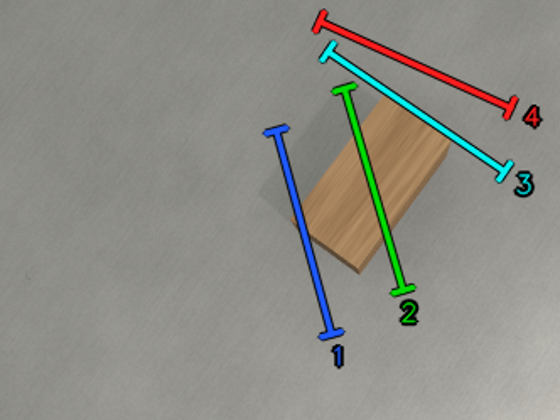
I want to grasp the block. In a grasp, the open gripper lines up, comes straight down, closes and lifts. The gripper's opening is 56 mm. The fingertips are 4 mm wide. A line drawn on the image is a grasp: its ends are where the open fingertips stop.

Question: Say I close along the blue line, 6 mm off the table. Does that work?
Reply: No
